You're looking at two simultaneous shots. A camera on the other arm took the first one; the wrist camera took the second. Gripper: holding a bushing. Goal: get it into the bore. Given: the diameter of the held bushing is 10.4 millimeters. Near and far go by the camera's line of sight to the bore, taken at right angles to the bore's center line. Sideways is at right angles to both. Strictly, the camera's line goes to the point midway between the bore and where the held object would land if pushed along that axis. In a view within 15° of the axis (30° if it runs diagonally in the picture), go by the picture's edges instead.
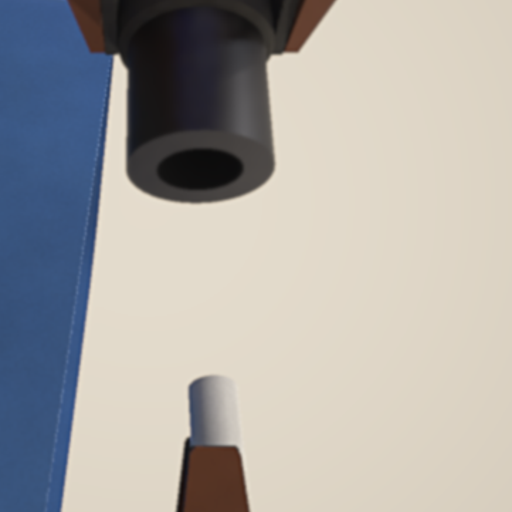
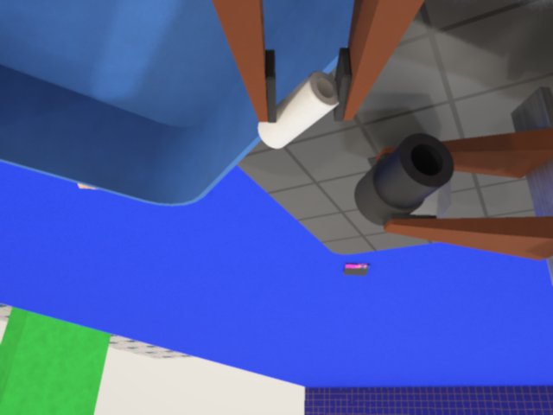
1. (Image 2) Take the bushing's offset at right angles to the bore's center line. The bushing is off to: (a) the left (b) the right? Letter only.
a
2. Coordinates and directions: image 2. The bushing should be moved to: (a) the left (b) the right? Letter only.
b
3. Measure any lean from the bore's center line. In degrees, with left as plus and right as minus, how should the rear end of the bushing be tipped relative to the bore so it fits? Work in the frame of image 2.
+15°
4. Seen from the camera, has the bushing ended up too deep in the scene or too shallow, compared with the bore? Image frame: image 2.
Too shallow
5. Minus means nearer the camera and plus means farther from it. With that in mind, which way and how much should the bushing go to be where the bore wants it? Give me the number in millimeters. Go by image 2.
+43 mm
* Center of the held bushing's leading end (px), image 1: x=212, y=388
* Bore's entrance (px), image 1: x=200, y=170
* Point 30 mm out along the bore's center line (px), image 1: x=207, y=372
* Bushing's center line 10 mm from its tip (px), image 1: x=215, y=432
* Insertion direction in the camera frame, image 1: [0.00, -0.89, 0.45]
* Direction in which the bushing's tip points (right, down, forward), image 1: [-0.01, -0.70, 0.71]
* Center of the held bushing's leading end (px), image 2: x=273, y=132
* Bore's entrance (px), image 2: x=426, y=159
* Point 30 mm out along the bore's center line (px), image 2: x=477, y=115
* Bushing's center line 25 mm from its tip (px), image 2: x=324, y=89
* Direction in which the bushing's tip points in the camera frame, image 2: [-0.52, 0.32, 0.79]
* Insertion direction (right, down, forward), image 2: [-0.23, 0.37, 0.90]
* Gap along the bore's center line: 18 mm
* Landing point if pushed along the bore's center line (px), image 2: x=261, y=159
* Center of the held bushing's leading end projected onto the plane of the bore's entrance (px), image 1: x=209, y=307
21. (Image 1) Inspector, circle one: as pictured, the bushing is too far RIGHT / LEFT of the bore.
Right
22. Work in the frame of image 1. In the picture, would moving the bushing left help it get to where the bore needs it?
Yes
